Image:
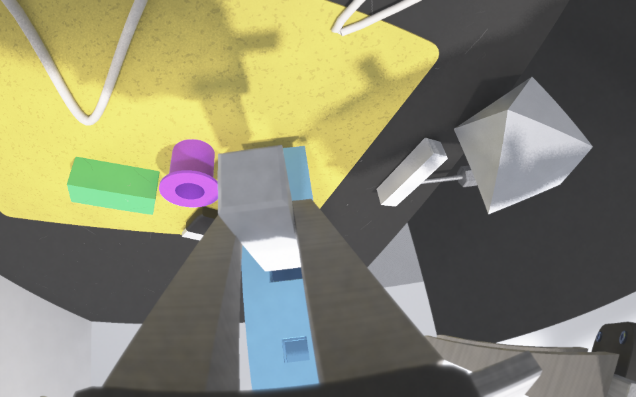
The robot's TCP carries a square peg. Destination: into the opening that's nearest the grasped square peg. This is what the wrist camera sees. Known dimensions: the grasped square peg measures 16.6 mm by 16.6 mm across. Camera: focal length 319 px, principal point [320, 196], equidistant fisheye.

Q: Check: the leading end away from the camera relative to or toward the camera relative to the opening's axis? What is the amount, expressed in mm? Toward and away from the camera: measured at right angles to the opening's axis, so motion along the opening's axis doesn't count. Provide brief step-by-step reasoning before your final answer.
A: Leading end at [282, 251], opening at [285, 264]
Gap along the axis ≈ 19.6 mm
Pushed straight in, it lands at [285, 265]
Its miss has a component of 1.4 px toward the camera
Scale that way ≈ 1.85 px/mm
Offset = 1.4 / 1.85 = 0.8 mm
So: toward, 0.8 mm
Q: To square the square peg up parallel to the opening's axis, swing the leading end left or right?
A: left
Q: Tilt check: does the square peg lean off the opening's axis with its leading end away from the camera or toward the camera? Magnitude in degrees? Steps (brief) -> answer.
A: If it were straight, the square peg would be seen about 22° from end-on
It's seen about 15° from end-on
Its tail end leans 22 - 15 = 7° toward the camera, so its leading end points away from the camera
So: away, 7°
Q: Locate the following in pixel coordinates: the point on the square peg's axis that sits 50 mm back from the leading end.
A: [265, 212]
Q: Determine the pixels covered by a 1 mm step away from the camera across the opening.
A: 1.8
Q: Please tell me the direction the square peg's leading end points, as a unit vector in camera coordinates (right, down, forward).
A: [-0.01, 0.40, 0.92]
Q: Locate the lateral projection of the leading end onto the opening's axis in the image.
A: [281, 250]
